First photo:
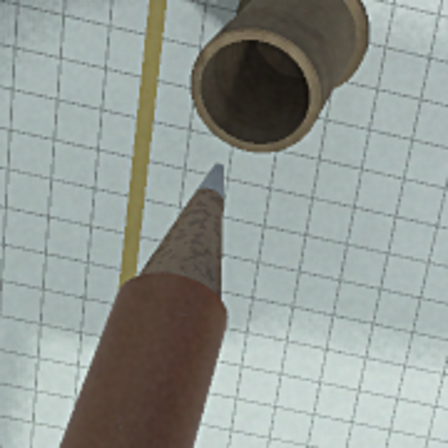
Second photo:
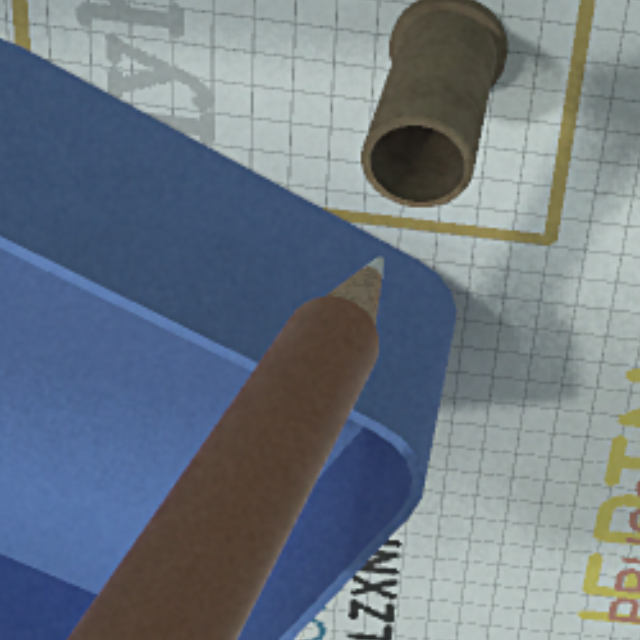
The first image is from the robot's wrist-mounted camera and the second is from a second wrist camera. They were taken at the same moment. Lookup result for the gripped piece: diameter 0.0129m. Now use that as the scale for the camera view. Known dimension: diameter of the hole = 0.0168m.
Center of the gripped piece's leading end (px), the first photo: [218, 166]
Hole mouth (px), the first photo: [255, 92]
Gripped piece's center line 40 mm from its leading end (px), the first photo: [141, 407]
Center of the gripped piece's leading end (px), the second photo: [379, 260]
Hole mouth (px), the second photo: [417, 164]
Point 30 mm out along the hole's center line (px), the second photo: [383, 288]
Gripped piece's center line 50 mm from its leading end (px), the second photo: [270, 446]
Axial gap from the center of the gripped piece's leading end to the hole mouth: 26.0 mm
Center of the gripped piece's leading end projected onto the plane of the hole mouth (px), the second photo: [409, 155]
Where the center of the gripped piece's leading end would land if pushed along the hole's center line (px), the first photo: [263, 105]
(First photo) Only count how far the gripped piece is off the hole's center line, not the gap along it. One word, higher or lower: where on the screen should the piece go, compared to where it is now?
higher
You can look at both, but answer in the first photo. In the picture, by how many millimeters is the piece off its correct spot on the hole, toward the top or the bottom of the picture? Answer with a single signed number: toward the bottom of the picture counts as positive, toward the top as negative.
+1.9 mm
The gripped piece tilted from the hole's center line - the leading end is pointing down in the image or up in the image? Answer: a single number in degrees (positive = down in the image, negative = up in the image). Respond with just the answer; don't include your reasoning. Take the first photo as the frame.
-19
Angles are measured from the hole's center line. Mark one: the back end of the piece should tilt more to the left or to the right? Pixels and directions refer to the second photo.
right
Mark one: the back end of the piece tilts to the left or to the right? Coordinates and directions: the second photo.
left
